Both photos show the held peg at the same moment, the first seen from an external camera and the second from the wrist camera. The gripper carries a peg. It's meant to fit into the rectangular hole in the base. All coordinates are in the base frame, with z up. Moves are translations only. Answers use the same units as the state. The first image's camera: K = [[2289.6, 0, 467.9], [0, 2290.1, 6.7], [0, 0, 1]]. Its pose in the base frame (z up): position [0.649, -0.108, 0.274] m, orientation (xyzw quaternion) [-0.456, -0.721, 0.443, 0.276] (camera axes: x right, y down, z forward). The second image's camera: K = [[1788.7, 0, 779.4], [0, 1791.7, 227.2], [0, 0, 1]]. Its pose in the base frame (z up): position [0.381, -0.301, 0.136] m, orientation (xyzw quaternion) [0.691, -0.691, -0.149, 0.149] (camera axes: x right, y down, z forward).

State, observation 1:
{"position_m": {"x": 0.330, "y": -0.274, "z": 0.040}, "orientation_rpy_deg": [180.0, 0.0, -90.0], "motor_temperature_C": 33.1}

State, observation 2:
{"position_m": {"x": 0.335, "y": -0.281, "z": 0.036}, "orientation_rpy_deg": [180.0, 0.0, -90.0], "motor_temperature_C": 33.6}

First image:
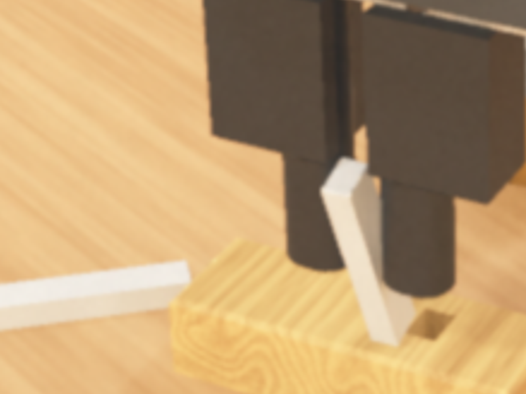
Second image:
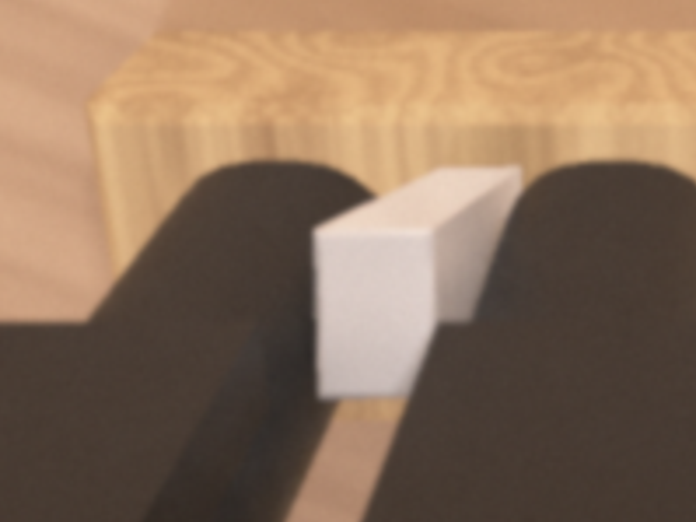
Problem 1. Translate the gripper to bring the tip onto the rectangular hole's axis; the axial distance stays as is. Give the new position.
{"x": 0.329, "y": -0.276, "z": 0.036}

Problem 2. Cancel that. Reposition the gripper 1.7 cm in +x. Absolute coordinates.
{"x": 0.352, "y": -0.281, "z": 0.036}

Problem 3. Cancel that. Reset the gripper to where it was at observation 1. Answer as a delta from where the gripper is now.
{"x": -0.005, "y": 0.007, "z": 0.004}
